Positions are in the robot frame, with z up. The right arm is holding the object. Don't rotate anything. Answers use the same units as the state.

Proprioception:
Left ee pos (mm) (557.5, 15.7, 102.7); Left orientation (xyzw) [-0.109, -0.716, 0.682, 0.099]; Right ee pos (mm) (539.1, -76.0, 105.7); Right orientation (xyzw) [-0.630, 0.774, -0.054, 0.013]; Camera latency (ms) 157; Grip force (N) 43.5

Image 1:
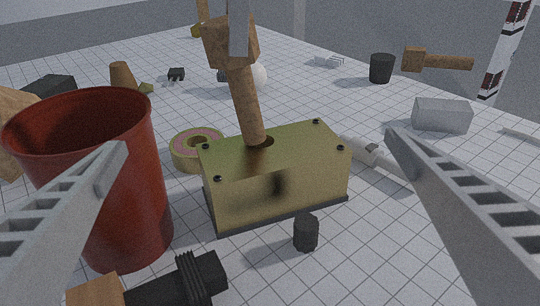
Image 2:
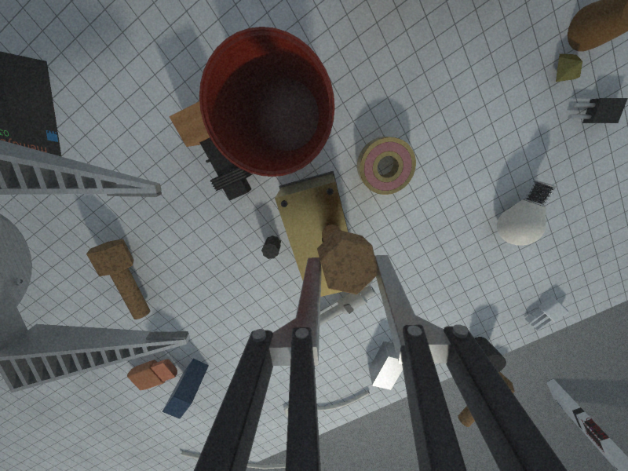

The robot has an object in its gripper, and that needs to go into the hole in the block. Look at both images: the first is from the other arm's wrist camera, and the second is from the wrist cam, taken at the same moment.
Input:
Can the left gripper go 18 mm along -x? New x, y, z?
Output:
(539.5, 15.7, 102.7)
